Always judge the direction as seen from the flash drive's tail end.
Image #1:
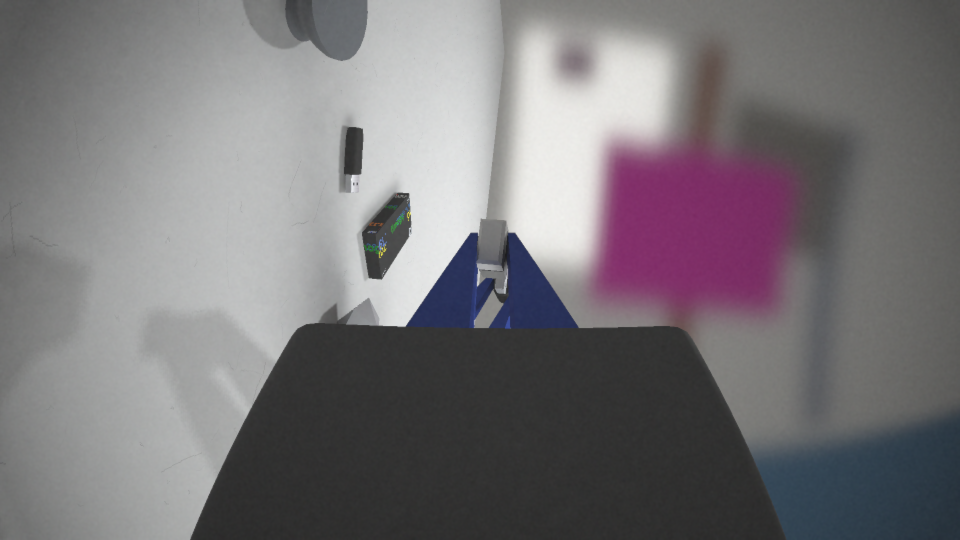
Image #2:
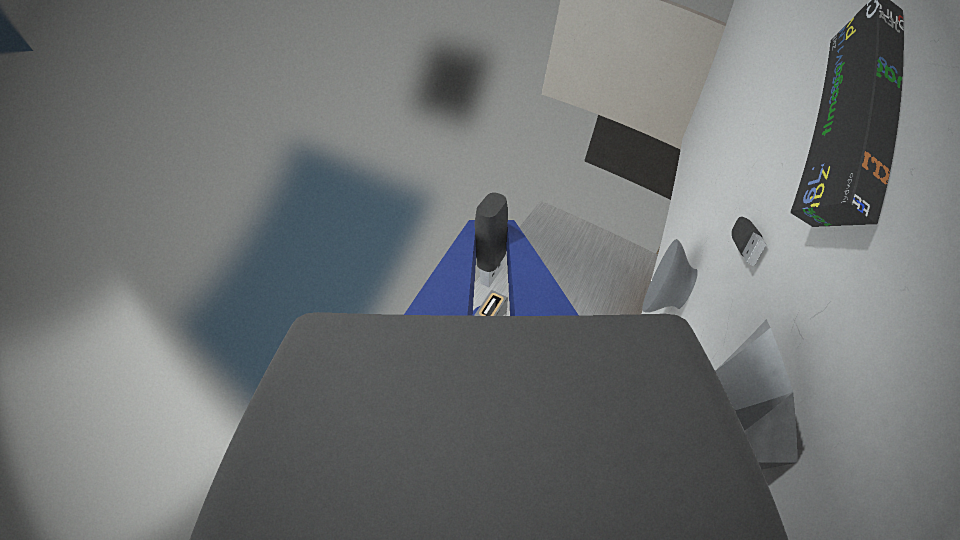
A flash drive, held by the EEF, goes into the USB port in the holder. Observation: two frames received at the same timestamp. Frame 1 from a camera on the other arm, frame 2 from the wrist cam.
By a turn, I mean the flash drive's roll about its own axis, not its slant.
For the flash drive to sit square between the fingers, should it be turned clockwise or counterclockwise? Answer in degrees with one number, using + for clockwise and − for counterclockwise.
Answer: -29
